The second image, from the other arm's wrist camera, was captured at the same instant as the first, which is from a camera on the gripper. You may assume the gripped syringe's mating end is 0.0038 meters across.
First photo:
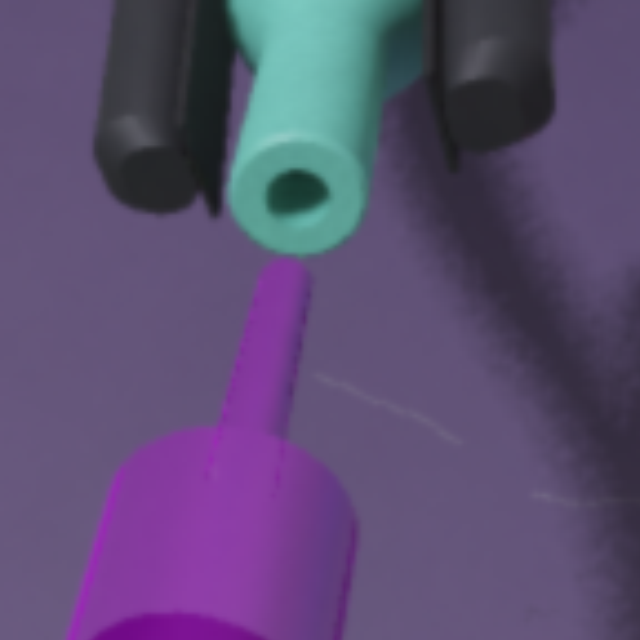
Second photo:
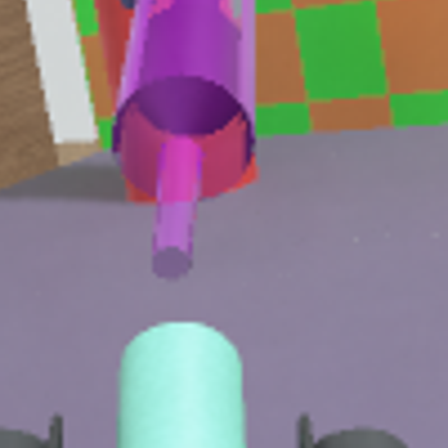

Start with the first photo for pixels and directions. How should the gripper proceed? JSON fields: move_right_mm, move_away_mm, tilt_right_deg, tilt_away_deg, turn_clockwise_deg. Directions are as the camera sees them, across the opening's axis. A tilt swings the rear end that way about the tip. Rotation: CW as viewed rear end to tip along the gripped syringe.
{"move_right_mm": -0.3, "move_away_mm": 1.2, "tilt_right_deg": 1, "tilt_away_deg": -5, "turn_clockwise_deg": 0}
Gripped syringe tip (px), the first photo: (286, 280)
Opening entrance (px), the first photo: (297, 198)
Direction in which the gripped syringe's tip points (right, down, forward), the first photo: [0.21, -0.70, 0.68]
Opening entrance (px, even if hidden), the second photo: (180, 367)
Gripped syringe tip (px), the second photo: (170, 263)
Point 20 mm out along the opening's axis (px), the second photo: (180, 216)
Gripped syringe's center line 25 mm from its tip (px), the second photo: (184, 122)
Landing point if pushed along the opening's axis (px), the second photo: (170, 356)
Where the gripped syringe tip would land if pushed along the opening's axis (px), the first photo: (305, 182)
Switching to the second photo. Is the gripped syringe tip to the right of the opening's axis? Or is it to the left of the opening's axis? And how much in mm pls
1 mm left
